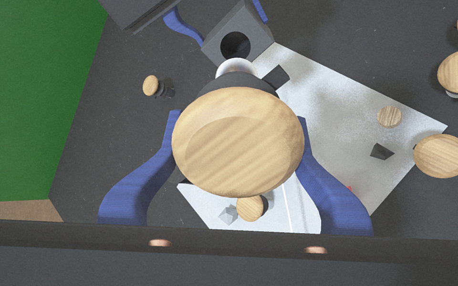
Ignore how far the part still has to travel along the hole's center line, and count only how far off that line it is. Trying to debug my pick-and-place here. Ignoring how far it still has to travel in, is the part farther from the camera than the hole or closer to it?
Closer
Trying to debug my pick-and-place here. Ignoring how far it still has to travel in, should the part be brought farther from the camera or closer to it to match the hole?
Farther
